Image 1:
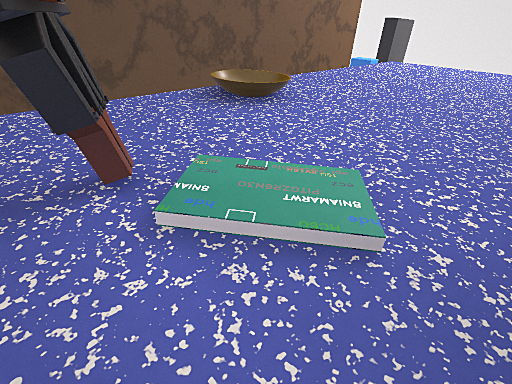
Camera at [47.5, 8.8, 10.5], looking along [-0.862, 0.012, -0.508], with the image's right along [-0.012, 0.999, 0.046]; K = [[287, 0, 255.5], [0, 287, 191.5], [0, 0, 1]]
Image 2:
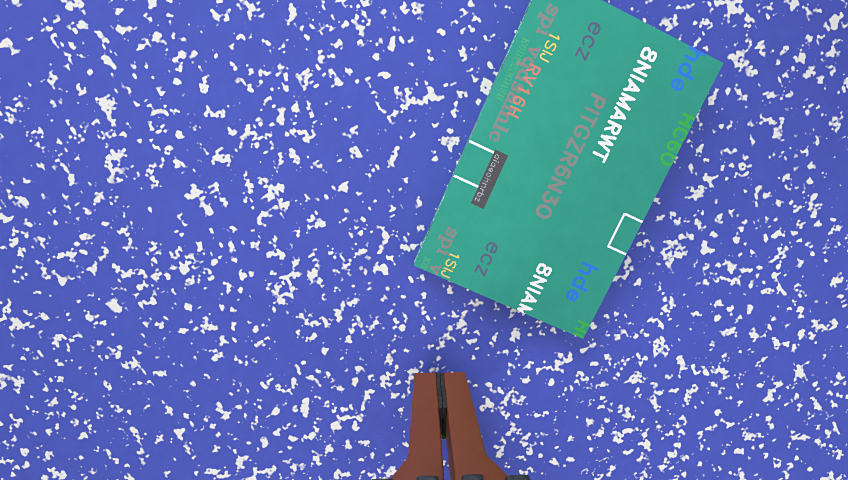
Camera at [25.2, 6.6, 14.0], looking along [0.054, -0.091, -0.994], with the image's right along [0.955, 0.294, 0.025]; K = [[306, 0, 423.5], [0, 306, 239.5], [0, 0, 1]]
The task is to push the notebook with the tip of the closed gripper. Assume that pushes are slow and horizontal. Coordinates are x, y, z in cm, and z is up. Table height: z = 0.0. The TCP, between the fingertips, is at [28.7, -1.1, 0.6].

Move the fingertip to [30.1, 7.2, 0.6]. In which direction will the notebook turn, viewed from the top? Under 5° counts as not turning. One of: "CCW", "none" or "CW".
none

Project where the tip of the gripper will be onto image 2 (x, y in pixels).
[525, 227]

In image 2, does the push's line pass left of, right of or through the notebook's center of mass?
Through it
